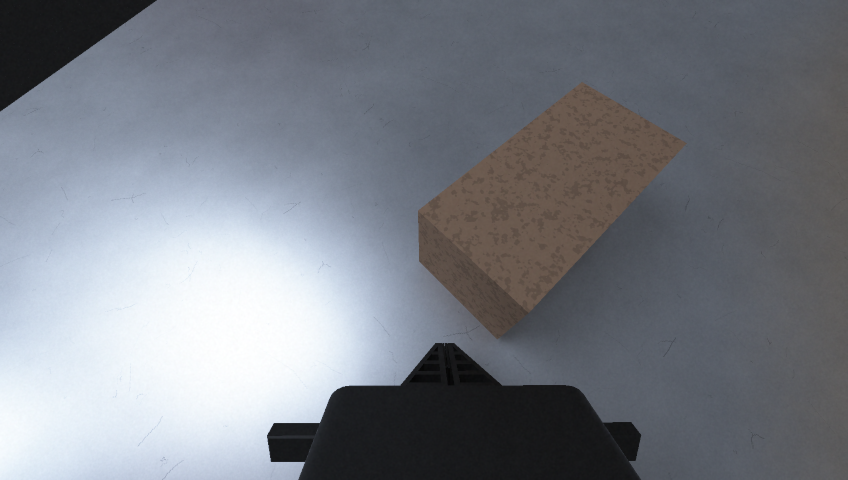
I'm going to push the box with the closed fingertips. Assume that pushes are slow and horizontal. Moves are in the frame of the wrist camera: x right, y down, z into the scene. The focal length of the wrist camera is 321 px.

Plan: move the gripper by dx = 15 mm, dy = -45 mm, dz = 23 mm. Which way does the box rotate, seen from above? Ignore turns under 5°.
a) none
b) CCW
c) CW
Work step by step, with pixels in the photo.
The push goes from (444, 357) to (469, 258).
In the photo, it goes mostly up.
The center of mass is at (540, 207). Projected to the push's height, it's at (532, 221).
The push's line passes left of the center of mass.
Pushing up, left of the center of mass, turns it clockwise.
Answer: c
